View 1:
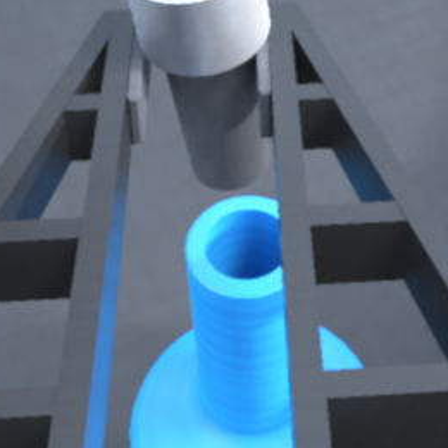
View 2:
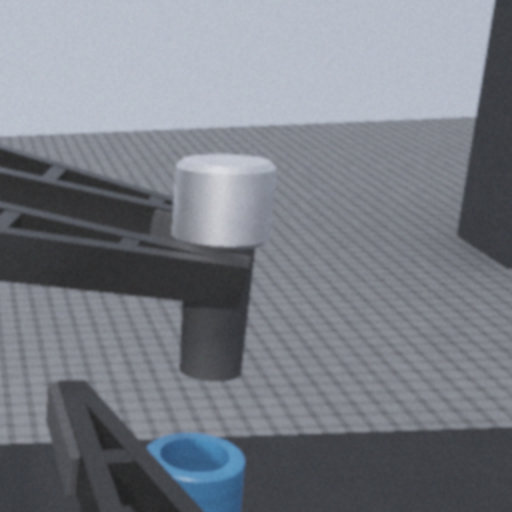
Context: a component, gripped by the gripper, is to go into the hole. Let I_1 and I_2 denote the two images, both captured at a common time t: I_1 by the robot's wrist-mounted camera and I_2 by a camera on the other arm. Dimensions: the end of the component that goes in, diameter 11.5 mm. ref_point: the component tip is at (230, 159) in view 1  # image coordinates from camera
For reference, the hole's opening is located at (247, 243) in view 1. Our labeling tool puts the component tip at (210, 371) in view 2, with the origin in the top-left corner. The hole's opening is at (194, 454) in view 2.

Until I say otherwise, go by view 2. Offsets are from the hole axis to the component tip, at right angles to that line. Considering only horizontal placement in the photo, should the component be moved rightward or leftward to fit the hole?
It should be moved leftward.
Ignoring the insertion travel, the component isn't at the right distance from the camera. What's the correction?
Bring it closer to the camera.
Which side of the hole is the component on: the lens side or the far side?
the far side
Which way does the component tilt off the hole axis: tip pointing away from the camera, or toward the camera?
toward
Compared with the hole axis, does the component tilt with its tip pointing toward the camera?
yes
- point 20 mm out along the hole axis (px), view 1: (242, 150)
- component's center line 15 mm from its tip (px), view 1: (215, 82)
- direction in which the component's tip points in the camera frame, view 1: [0.09, 0.77, 0.63]
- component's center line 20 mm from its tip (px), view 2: (218, 261)
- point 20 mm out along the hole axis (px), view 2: (200, 355)
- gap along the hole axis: 16.4 mm
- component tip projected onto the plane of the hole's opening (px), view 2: (204, 451)
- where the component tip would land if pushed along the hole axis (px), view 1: (235, 234)
